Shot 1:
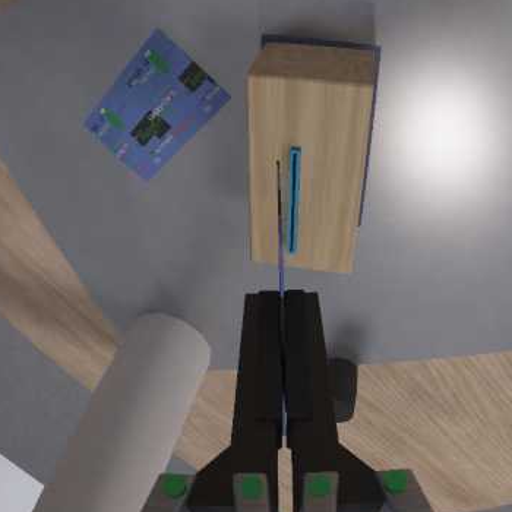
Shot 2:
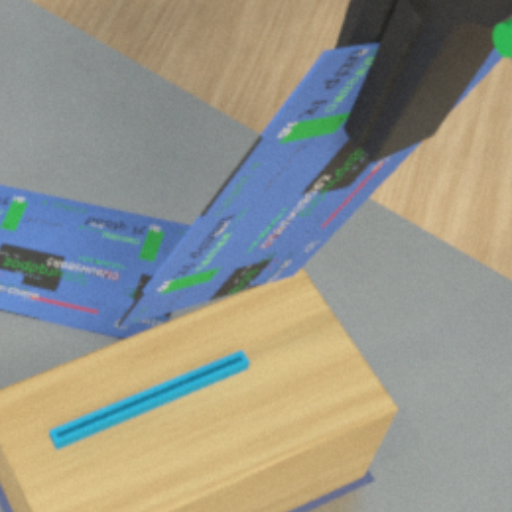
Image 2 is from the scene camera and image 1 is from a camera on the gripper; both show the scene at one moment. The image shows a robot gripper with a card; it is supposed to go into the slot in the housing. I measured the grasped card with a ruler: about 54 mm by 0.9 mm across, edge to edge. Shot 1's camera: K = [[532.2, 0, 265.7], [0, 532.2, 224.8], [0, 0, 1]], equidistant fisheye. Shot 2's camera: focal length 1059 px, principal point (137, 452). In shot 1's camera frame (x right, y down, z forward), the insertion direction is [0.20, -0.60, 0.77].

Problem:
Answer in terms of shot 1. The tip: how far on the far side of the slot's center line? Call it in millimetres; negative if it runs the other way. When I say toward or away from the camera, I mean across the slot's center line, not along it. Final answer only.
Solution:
-13.7
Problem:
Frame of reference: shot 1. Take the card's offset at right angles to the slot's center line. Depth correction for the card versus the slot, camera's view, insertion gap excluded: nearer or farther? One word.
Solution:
farther
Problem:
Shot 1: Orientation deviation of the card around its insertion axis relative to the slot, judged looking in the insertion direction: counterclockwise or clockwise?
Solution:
counterclockwise
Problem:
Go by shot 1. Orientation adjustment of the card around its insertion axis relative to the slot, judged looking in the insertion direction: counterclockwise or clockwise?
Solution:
clockwise
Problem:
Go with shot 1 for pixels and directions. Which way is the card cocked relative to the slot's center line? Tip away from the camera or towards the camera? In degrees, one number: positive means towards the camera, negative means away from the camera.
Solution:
-21
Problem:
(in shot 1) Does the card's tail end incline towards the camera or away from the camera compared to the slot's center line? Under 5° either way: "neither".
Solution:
towards
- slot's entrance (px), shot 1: (292, 206)
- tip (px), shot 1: (279, 230)
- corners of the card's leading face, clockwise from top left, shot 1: (276, 164), (279, 164), (281, 290), (279, 290)
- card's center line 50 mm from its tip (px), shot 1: (281, 285)
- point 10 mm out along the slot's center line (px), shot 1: (289, 219)
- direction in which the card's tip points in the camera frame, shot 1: [0.01, -0.32, 0.95]
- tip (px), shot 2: (210, 298)
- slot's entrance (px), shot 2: (151, 395)
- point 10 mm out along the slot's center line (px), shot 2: (153, 376)
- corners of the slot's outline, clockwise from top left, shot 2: (59, 431), (237, 356), (239, 360), (61, 435)
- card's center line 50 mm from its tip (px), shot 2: (323, 167)
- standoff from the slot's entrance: 35.8 mm
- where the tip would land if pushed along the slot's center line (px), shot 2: (198, 375)
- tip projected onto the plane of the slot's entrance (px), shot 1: (293, 180)
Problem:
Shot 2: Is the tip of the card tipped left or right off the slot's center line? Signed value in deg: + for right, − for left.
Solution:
-22
